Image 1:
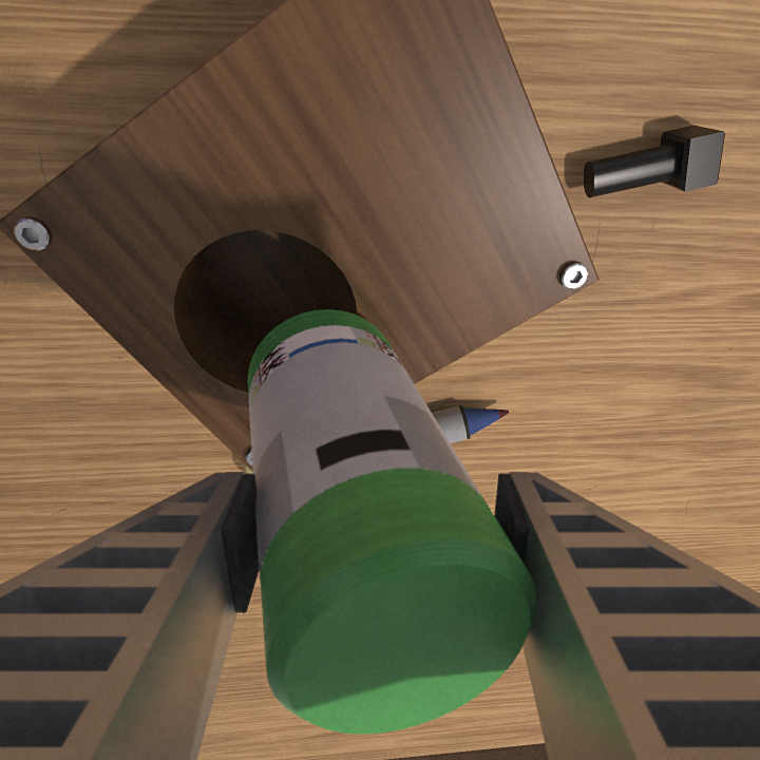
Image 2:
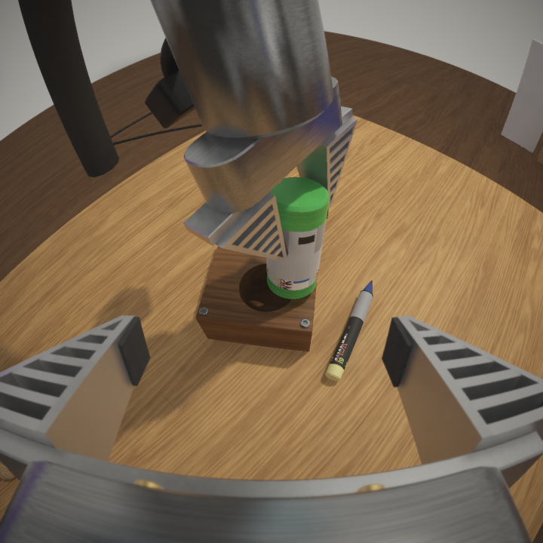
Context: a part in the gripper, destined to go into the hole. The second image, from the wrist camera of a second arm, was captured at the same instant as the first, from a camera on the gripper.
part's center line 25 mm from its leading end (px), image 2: (293, 256)
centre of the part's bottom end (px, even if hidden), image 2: (291, 281)
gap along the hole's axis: 4.8 mm
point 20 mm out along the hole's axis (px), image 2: (265, 271)

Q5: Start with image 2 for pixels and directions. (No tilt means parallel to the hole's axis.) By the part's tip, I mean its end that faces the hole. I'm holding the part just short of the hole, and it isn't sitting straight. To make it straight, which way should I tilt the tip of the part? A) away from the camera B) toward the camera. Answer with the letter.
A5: A

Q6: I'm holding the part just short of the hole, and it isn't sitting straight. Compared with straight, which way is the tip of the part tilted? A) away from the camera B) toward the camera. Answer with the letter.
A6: B
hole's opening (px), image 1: (268, 320)
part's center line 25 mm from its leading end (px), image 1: (340, 431)
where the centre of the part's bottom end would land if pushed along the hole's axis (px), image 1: (322, 366)

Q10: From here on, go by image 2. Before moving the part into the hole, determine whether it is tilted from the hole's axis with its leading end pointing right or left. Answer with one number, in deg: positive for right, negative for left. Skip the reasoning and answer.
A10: -3.7

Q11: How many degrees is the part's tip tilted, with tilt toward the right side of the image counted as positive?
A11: -3.7°
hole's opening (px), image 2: (267, 286)
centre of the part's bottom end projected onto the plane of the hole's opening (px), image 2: (291, 284)
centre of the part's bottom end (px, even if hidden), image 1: (323, 375)
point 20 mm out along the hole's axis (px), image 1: (260, 360)

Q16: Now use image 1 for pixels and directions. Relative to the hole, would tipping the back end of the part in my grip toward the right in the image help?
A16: No
